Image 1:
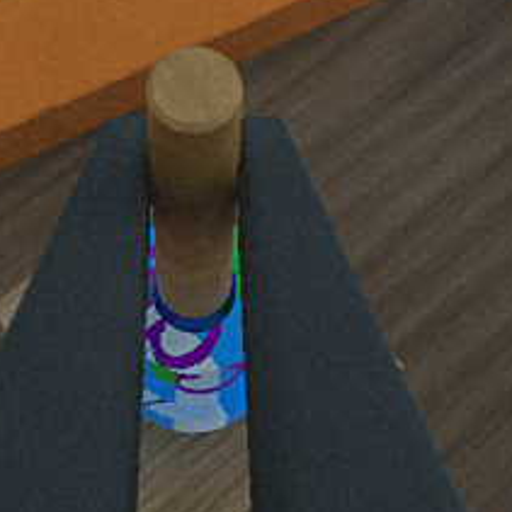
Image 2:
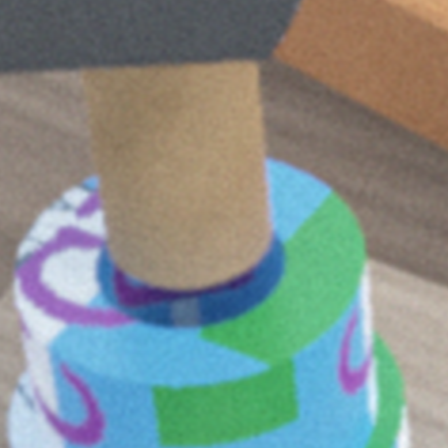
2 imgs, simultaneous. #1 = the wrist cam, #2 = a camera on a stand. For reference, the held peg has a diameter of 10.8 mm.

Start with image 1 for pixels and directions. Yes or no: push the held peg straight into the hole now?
Yes. It's lined up and straight, so guide it straight in.
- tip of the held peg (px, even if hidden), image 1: [194, 280]
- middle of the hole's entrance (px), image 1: [193, 287]
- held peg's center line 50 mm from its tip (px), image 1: [194, 97]
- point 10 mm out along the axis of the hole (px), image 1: [194, 257]
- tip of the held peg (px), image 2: [190, 241]
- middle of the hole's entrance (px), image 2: [190, 264]
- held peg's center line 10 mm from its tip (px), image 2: [175, 122]
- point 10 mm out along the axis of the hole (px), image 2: [176, 147]
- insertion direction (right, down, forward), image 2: [0.02, 0.70, 0.71]
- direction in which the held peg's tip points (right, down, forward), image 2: [0.02, 0.71, 0.71]
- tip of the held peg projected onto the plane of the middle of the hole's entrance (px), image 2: [193, 263]
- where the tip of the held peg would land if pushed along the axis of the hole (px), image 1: [194, 285]
